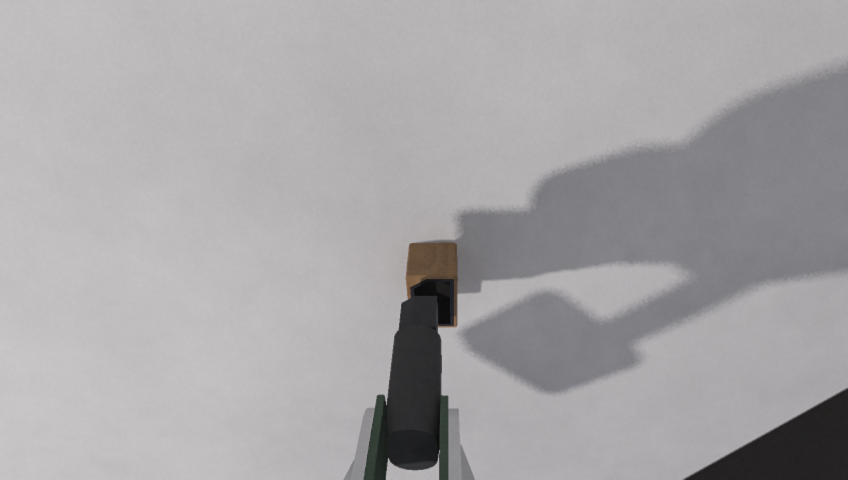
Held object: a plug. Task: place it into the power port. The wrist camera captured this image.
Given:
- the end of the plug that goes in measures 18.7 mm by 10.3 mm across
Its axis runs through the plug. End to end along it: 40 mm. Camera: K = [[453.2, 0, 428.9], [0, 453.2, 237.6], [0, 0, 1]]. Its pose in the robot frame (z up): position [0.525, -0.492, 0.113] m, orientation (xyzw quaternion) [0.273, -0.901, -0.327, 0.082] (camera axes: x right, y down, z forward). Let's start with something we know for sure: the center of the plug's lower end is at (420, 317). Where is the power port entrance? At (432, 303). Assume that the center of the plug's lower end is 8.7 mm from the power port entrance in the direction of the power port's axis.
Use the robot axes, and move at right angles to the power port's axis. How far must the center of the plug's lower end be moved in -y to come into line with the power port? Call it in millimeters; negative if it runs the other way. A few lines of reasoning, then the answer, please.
Move right ≈ 3.6 mm, along [-0.86, -0.52, 0.00]
Move away from the camera ≈ 3.4 mm, along [-0.52, 0.86, 0.00]
y: 3.6 × -0.52 + 3.4 × 0.86 = 1.1 mm
Answer: -1.1

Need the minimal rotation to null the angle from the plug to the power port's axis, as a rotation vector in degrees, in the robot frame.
[0, 0, 0]

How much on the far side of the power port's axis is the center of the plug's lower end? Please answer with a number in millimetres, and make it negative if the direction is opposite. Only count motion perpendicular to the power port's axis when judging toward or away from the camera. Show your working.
Tip at (420, 317), power port at (432, 303)
Gap along the axis ≈ 8.7 mm
Pushed straight in, it lands at (421, 295)
Its miss has a component of 7.3 px toward the camera
Scale that way ≈ 2.18 px/mm
Offset = 7.3 / 2.18 = 3.3 mm
Answer: -3.3

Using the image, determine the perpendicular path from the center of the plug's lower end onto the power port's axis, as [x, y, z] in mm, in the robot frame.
[-4.8, 1.0, 0.0]

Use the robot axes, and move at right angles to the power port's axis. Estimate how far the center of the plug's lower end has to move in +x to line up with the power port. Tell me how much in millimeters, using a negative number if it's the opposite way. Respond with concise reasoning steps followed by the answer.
Move right ≈ 3.6 mm, along [-0.86, -0.52, 0.00]
Move away from the camera ≈ 3.4 mm, along [-0.52, 0.86, 0.00]
x: 3.6 × -0.86 + 3.4 × -0.52 = -4.9 mm
Answer: -4.9

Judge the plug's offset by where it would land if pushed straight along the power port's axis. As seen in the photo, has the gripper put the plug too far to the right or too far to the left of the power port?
It has put it too far to the left.

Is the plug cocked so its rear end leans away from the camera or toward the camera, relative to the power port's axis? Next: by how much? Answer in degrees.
0°

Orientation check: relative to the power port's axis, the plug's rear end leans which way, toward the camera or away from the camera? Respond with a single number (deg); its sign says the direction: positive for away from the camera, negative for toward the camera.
0
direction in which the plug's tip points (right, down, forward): [0.03, -0.63, 0.77]
